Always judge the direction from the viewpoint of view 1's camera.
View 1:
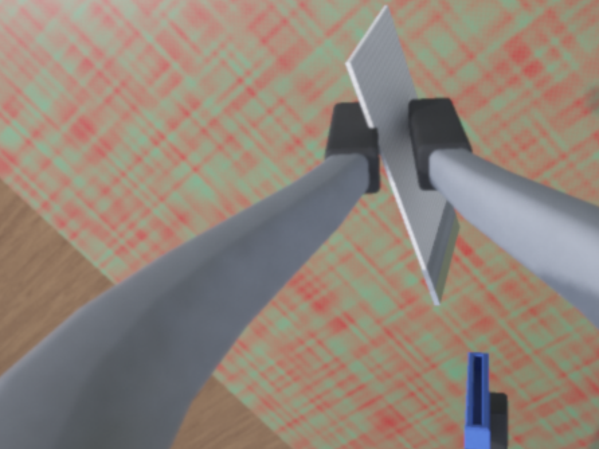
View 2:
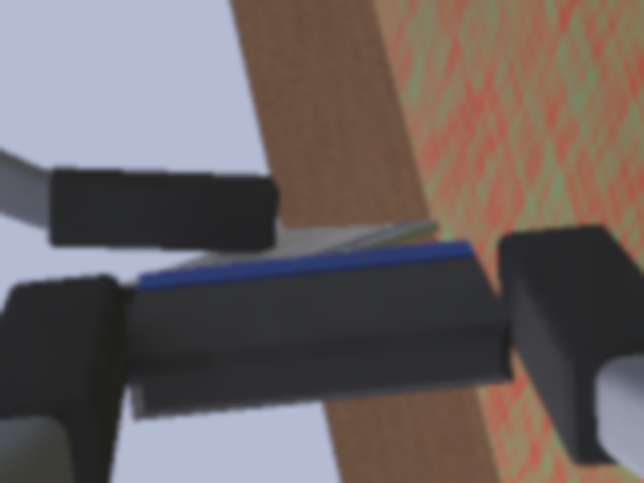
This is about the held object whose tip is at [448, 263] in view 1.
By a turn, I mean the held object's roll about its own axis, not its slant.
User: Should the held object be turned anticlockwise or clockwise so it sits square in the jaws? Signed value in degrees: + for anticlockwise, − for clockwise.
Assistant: 17.5

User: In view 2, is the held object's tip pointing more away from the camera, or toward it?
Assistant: Toward
